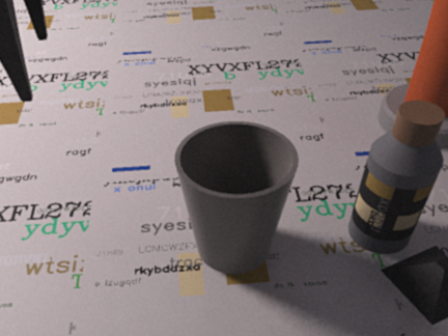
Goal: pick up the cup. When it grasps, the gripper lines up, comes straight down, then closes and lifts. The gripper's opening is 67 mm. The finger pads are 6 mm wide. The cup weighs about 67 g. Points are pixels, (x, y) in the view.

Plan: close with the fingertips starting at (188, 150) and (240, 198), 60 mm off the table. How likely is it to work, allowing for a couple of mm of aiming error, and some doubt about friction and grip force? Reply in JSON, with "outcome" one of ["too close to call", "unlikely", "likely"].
{"outcome": "likely"}
